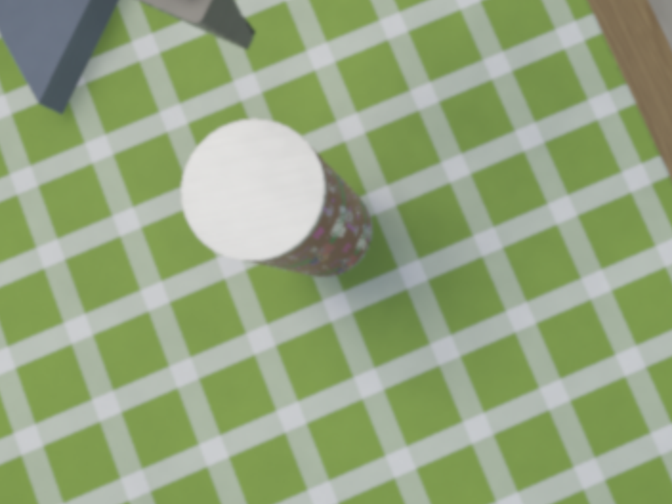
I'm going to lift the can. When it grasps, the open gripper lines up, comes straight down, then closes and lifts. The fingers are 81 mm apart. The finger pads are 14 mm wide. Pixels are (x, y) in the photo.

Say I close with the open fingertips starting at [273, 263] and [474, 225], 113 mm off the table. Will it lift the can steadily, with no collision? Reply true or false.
false
